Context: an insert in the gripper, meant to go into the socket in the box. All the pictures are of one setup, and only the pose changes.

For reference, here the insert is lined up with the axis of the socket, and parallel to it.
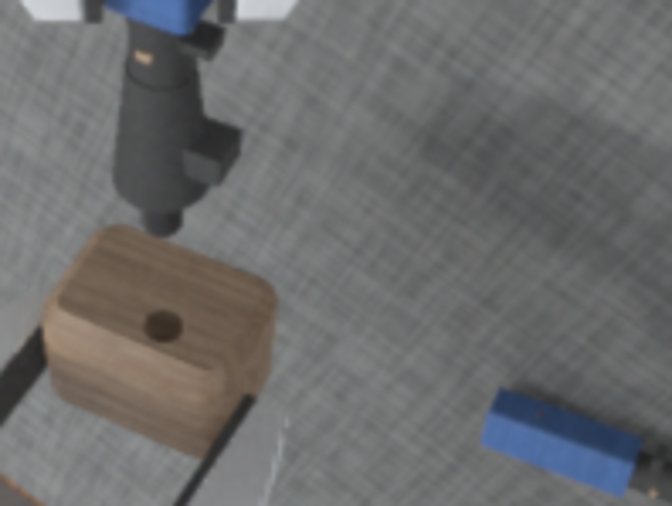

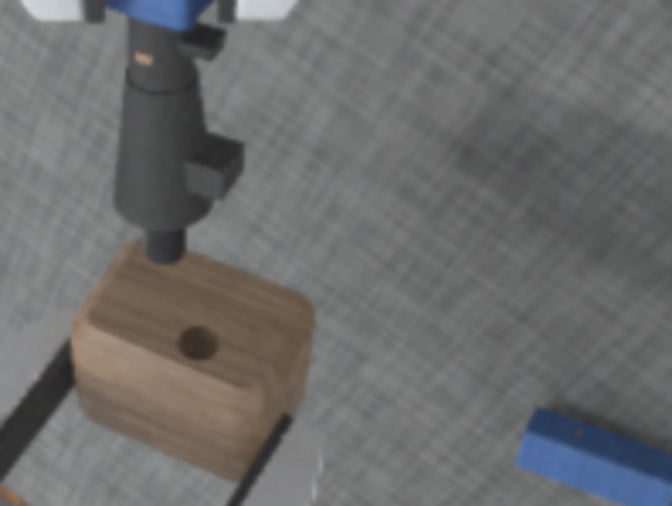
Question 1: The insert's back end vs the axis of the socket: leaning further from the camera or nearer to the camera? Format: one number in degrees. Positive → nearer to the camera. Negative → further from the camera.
-7

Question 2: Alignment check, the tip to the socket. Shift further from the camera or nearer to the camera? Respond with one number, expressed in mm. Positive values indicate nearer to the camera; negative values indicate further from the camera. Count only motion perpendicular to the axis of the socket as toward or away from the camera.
1.2

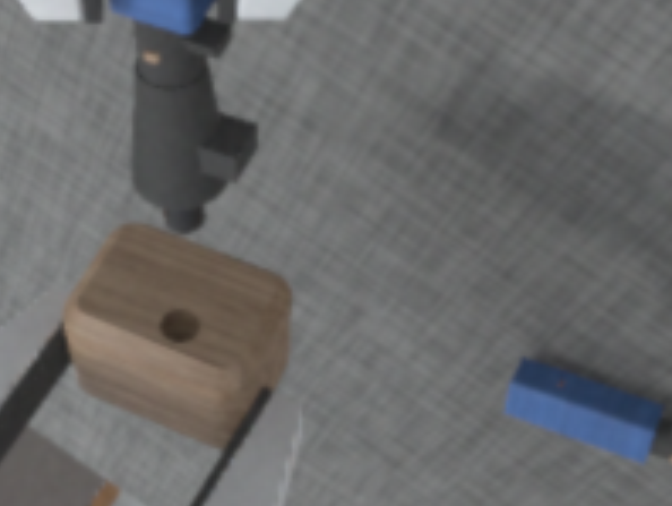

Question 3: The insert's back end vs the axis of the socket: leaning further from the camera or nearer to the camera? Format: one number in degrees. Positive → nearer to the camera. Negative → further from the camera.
-2

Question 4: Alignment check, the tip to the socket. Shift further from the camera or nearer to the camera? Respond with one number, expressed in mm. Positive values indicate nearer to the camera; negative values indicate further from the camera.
-1.2

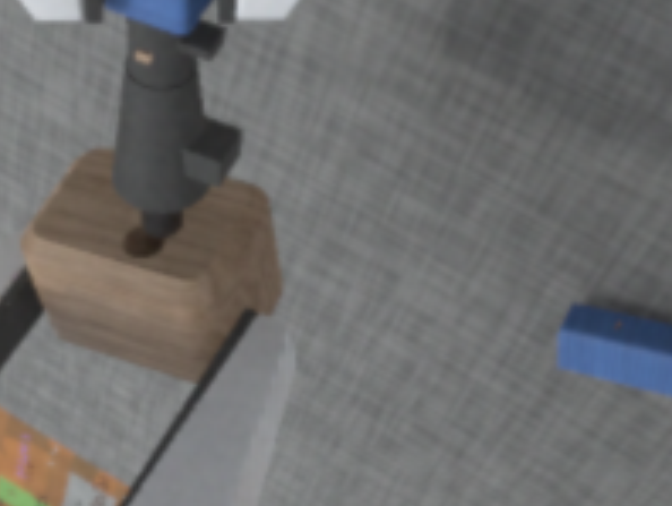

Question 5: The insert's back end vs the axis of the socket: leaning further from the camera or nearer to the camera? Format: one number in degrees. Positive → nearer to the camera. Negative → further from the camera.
4

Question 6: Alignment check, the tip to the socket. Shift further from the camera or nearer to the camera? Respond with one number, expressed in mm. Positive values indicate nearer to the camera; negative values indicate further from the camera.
-1.5

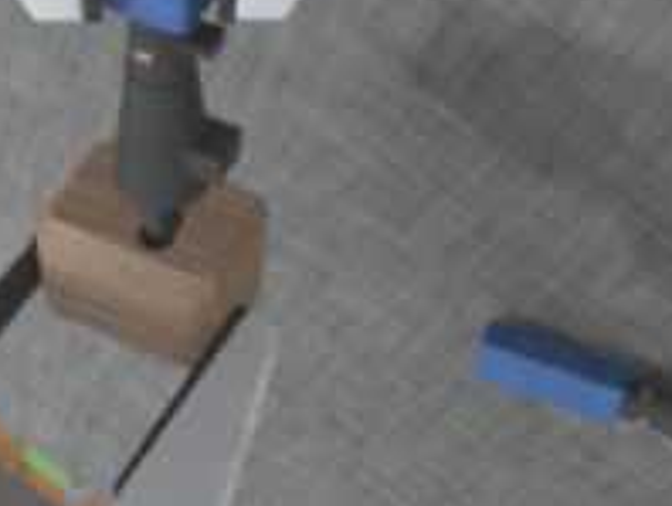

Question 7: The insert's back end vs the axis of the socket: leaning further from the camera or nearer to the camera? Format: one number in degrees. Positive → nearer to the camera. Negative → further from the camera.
0

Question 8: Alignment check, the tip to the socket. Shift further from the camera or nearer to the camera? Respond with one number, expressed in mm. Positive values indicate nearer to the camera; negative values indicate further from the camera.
-11.0

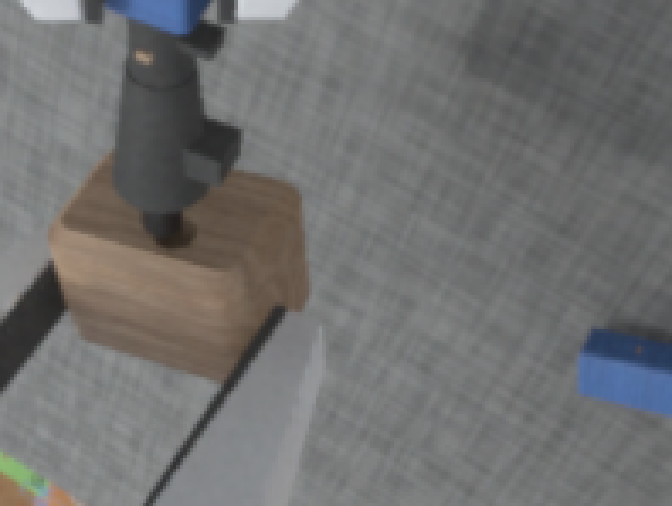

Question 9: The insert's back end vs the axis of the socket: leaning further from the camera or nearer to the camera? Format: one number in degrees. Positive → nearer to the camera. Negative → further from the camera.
6

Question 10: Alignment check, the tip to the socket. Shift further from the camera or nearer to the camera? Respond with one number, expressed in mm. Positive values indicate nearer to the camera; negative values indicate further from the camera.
0.3
